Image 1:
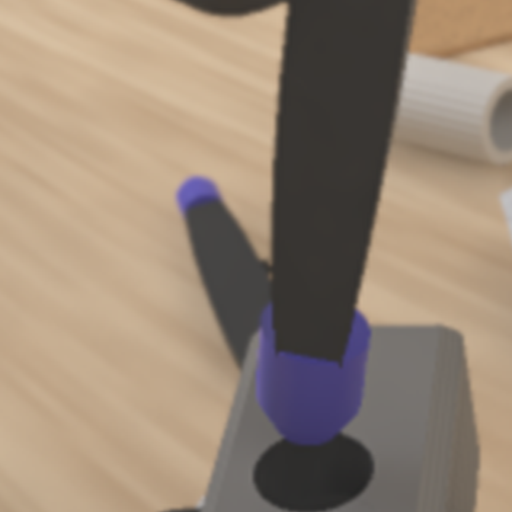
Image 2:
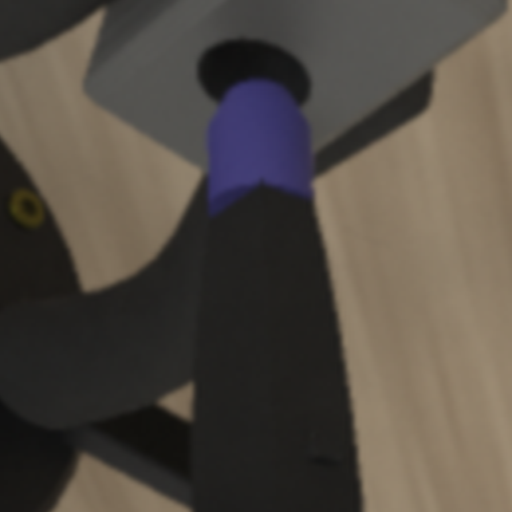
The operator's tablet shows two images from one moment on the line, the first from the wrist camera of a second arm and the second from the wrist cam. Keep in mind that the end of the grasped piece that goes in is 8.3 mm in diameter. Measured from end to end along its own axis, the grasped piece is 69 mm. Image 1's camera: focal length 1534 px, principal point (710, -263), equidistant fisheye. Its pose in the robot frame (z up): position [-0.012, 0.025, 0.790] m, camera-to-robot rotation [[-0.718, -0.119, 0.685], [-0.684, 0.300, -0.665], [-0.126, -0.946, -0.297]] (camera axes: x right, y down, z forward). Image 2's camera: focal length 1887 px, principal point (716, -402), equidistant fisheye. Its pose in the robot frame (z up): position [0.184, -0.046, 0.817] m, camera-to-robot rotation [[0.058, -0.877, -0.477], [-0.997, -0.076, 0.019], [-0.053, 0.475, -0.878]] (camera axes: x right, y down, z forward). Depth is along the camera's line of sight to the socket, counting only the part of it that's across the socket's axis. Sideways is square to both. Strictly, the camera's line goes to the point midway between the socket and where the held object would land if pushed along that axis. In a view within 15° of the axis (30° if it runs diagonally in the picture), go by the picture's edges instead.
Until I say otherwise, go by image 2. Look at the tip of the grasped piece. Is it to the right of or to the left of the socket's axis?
right

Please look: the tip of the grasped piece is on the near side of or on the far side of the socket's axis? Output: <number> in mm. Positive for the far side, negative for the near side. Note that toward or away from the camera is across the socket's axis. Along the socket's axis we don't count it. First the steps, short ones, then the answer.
Image 2: leading end at (258, 97), socket at (253, 79)
Image 1: leading end at (305, 421), socket at (313, 470)
Let g be the gap along the axis, d the offset away from image 2's camera, and s the offset to the right in image 2
s ≈ 0.7 mm
In image 2 it looks 1.4 mm out along the axis: 0.75 g + 0.66 d = 1.4
In image 1 it looks 3.9 mm out along the axis: 0.74 g - 0.66 d + 0.13 s = 3.9
Solving: g = 3.5 mm, d = -1.9 mm
Answer: -1.9

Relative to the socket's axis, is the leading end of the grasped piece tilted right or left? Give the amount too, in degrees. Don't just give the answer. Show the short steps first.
Leading end at (258, 97)
30 mm back along its center line: (272, 446)
If it were straight, that would be at (196, 409)
The difference has a component of 82.8 px right
At about 14.23 px/mm, that's 82.8 / 14.23 = 5.8 mm
Its tail end leans asin(5.8 / 30) = 11° that way, so its leading end points left
Answer: left, 11 degrees

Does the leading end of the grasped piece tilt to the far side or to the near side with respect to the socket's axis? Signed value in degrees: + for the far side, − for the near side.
-8

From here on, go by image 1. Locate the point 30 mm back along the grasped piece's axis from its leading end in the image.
(341, 111)

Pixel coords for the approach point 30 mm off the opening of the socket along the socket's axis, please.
(246, 152)

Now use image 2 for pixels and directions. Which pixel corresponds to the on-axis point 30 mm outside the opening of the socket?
(192, 380)

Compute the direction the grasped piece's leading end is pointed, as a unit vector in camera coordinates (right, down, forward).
[-0.16, -0.68, 0.71]

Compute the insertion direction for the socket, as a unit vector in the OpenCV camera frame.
[-0.02, -0.54, 0.84]

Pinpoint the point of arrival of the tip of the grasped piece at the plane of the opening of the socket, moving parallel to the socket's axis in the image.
(265, 66)

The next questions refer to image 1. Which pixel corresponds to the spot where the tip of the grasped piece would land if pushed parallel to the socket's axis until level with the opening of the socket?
(313, 453)
